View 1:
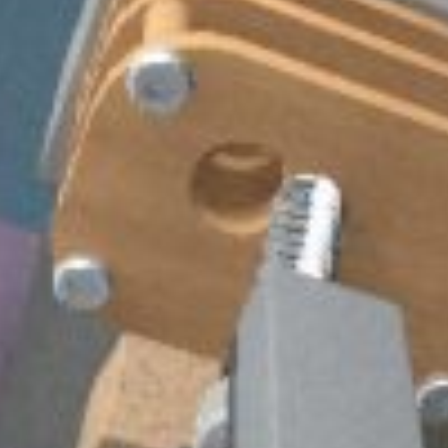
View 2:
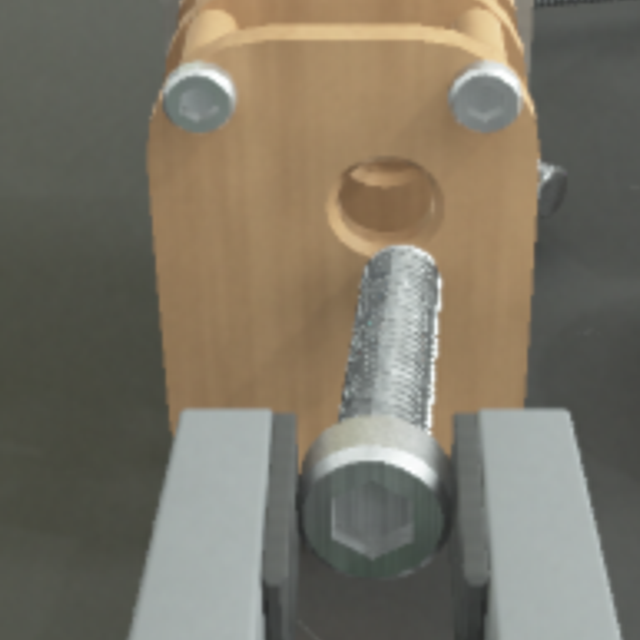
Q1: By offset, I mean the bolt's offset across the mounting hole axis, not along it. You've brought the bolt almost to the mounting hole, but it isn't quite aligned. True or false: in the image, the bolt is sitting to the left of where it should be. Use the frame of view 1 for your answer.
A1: False

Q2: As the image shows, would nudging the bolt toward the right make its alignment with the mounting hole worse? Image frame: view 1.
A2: Yes

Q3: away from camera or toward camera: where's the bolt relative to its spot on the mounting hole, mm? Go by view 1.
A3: away from camera, 1.6 mm

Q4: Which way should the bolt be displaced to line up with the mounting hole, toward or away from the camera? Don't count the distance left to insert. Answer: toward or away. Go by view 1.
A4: toward

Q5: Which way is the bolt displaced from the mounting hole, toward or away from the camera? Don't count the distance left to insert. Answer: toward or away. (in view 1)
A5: away

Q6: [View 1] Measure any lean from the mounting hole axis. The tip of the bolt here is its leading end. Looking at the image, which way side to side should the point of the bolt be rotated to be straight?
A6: Left

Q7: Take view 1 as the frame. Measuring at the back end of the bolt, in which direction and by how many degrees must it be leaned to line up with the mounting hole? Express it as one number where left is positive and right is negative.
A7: -8°
